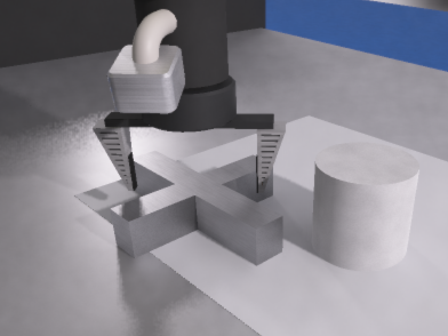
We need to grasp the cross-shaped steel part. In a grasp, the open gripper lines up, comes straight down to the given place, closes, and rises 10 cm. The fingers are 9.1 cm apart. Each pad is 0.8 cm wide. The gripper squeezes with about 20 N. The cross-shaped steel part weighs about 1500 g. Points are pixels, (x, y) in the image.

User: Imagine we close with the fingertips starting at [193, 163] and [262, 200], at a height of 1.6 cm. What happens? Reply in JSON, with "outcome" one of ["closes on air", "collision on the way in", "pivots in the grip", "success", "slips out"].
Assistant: {"outcome": "pivots in the grip"}
